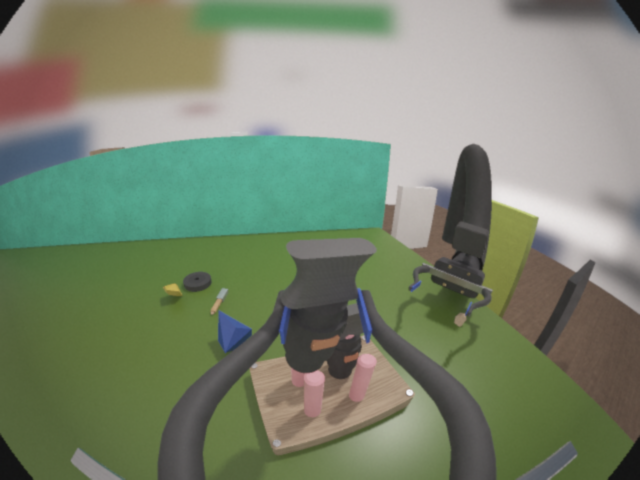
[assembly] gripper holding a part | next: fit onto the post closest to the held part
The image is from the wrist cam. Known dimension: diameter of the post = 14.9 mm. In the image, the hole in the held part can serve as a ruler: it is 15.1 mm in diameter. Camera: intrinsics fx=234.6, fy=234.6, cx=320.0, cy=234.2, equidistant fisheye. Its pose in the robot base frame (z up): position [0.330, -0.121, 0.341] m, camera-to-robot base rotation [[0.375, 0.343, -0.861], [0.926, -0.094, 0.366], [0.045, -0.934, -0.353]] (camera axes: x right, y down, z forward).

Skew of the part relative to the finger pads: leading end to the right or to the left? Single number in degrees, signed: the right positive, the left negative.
-11

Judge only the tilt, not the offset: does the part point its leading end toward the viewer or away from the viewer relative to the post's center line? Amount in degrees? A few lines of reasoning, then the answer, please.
If it were straight, the part would be seen about 39° from end-on
It's seen about 31° from end-on
Its back end leans 39 - 31 = 8° toward the viewer, so its leading end points away from the viewer
Final answer: away, 8°

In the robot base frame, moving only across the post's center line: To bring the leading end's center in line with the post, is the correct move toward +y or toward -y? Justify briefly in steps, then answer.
Move to the right ≈ 6.6 mm, along [0.36, 0.93, 0.00]
Move away from the viewer ≈ 2.9 mm, along [-0.93, 0.36, 0.00]
y: 6.6 × 0.93 + 2.9 × 0.36 = 7.2 mm
Final answer: +y

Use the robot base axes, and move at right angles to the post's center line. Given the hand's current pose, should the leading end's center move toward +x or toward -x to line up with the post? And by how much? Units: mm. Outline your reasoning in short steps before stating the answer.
Move to the right ≈ 6.6 mm, along [0.36, 0.93, 0.00]
Move away from the viewer ≈ 2.9 mm, along [-0.93, 0.36, 0.00]
x: 6.6 × 0.36 + 2.9 × -0.93 = -0.3 mm
Final answer: -x, 0.3 mm

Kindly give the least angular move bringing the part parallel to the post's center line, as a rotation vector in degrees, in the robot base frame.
[4, -11, 0]

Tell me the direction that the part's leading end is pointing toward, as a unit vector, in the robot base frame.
[-0.19, -0.07, -0.98]

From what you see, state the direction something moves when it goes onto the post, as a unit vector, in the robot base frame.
[0.00, 0.00, -1.00]

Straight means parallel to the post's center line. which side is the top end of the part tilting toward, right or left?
right

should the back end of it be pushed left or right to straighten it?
left
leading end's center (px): [304, 356]
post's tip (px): [314, 376]
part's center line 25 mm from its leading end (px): [311, 334]
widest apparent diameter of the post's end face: 15 px
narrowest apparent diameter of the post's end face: 12 px
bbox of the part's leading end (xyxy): [285, 340, 324, 373]
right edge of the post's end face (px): [321, 376]
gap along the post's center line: 26.5 mm
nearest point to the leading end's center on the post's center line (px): [315, 353]
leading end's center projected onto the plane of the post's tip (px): [304, 379]
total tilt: 12°
